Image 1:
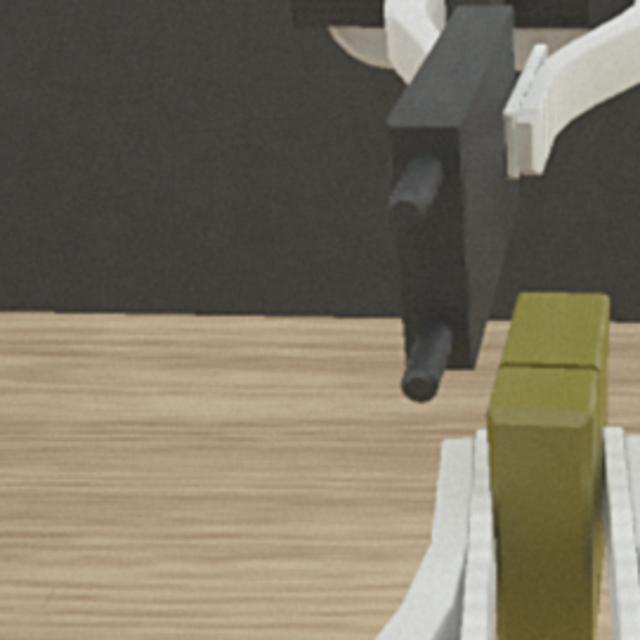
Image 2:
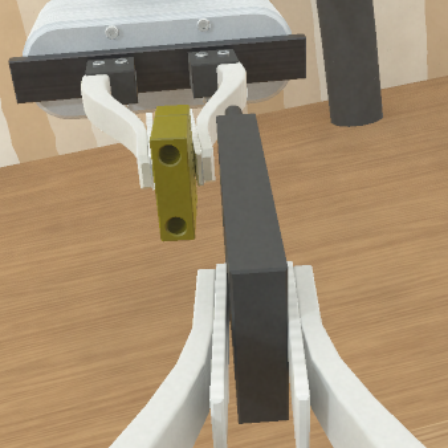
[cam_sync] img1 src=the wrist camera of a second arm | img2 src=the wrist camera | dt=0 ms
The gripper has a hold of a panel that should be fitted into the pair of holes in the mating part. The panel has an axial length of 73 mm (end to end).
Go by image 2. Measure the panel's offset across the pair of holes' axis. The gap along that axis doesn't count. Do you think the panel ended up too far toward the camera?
Yes
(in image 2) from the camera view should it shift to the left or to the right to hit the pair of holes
to the left
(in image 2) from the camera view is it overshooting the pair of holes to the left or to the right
to the right
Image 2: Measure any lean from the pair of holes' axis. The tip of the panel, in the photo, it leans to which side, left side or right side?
left
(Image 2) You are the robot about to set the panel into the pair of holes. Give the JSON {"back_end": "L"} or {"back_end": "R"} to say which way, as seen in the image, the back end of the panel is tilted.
{"back_end": "R"}
